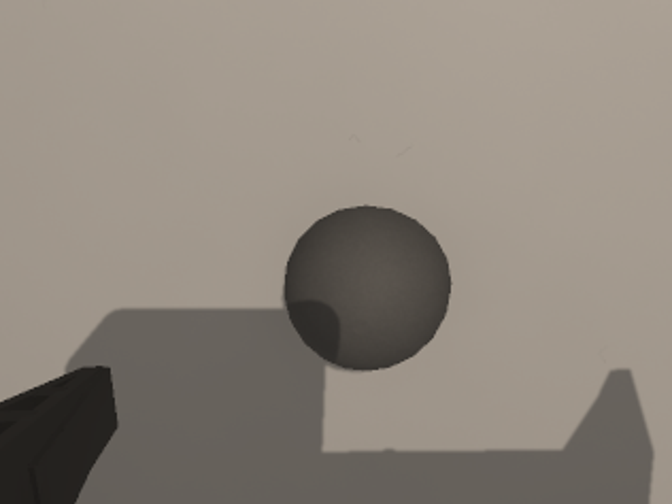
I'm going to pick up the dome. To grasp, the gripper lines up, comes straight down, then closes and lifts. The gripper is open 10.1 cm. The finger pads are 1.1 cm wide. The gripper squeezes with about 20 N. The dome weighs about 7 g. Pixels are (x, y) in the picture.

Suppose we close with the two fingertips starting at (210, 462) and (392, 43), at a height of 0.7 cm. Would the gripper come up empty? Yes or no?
Yes
